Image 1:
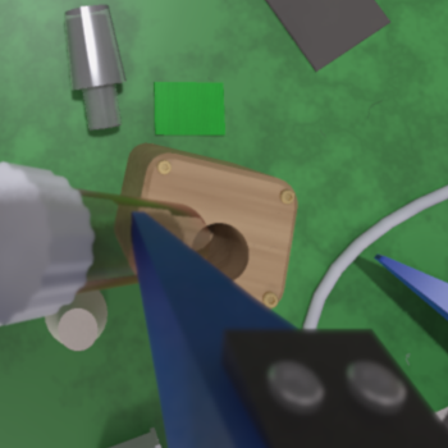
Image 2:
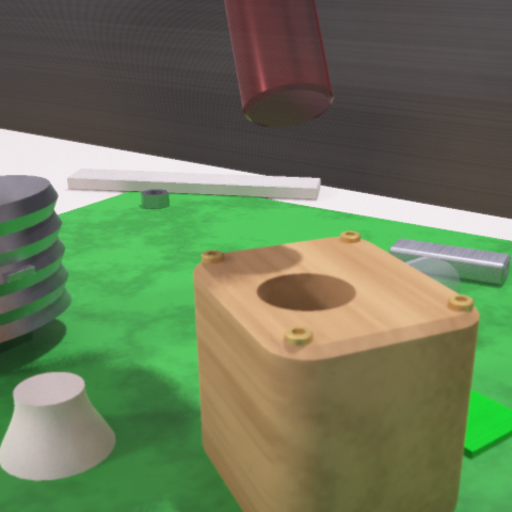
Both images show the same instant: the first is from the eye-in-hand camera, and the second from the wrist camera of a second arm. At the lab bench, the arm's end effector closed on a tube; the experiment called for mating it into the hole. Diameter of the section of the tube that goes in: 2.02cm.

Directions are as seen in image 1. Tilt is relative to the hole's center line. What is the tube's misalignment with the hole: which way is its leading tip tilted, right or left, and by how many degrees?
Right, 32.3 degrees
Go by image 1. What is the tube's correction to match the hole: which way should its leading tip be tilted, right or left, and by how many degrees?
Left, 32.3 degrees
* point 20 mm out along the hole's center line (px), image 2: (307, 197)
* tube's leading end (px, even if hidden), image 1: (177, 238)
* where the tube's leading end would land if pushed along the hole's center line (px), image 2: (289, 249)
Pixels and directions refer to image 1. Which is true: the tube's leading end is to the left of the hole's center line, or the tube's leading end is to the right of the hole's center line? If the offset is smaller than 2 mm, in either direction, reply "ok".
left
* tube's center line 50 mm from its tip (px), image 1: (101, 238)
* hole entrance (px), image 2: (306, 291)
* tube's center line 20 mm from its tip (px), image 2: (274, 26)
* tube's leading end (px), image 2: (289, 109)
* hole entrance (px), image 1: (220, 252)
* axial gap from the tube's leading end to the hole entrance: 32.7 mm
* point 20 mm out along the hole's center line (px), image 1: (240, 270)
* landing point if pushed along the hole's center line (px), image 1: (156, 214)
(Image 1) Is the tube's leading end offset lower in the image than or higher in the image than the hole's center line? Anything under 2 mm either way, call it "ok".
higher
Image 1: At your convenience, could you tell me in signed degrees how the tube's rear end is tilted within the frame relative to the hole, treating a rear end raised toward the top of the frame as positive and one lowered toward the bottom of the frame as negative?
+11.6°
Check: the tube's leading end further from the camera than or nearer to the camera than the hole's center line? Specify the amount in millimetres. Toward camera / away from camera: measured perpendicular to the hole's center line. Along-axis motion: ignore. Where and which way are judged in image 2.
further, 25.8 mm
